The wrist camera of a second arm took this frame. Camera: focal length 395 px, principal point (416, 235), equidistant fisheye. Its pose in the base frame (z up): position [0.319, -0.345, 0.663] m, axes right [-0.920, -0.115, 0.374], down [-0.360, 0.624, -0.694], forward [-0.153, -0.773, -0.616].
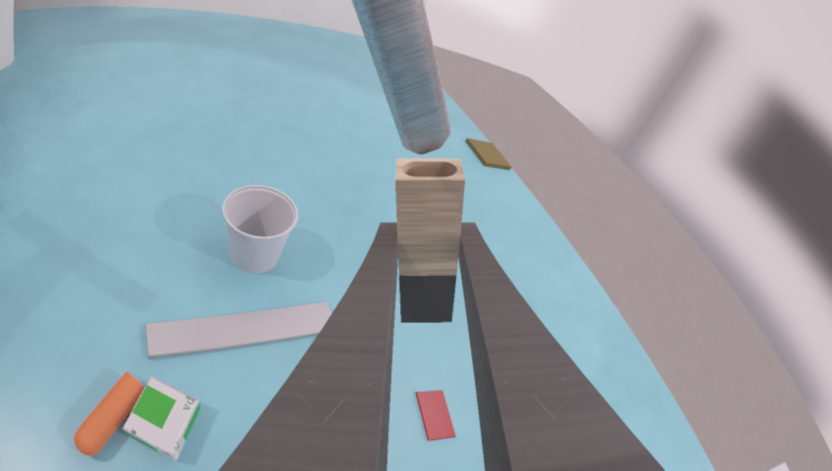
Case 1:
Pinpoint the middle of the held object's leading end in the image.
(429, 146)
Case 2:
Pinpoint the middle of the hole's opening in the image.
(429, 168)
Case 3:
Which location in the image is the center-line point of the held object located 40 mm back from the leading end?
(393, 18)
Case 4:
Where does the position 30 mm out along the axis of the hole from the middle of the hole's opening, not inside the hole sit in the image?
(431, 65)
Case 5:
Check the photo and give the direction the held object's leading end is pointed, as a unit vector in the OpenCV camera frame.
[0.20, 0.50, 0.84]
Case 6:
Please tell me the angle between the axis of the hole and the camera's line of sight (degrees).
61°
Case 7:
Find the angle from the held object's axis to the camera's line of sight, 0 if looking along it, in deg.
44°
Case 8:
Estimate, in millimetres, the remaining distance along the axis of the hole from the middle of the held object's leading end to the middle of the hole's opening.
7.4 mm
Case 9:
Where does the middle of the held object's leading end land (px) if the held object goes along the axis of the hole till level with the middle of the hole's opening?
(428, 169)
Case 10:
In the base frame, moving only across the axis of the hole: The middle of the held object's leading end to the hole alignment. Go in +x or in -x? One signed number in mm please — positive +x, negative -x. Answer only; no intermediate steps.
-0.2
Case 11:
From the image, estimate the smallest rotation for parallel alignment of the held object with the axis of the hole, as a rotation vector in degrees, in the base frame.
[20, -10, -8]
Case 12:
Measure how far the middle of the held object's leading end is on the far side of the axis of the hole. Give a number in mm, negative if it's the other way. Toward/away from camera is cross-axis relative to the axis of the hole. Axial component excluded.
-0.5
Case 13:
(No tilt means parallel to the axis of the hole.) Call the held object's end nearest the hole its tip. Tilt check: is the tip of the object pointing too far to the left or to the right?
right
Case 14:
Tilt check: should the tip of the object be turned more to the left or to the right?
left
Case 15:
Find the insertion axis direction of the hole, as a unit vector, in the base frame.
[-0.38, 0.00, -0.93]
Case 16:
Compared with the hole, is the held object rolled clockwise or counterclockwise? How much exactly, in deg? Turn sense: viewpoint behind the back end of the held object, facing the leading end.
Counterclockwise, 15°
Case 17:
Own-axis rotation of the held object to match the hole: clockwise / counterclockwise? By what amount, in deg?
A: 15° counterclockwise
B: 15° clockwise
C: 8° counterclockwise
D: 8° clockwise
B
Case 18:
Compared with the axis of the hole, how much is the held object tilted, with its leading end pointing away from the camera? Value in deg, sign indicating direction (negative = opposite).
21
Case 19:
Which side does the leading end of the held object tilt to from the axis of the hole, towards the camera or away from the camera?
Away
